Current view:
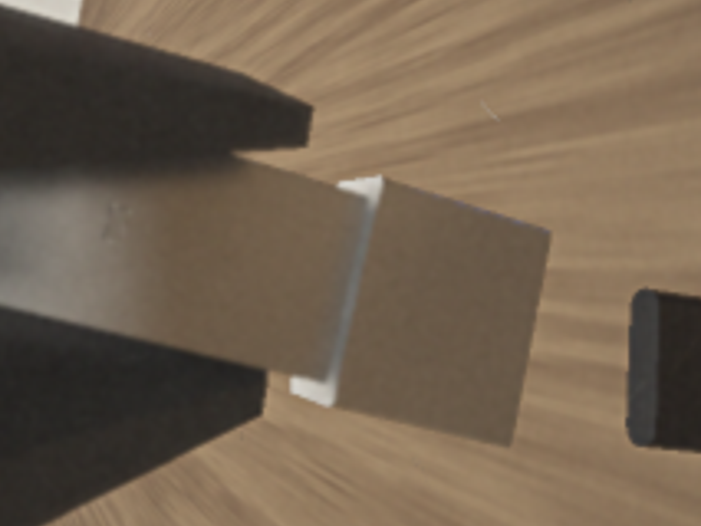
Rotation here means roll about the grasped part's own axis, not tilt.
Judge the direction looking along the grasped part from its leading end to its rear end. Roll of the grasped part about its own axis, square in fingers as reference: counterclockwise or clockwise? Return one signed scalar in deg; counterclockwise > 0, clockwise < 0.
-22
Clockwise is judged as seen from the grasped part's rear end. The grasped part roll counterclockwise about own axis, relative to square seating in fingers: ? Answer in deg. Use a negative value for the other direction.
22
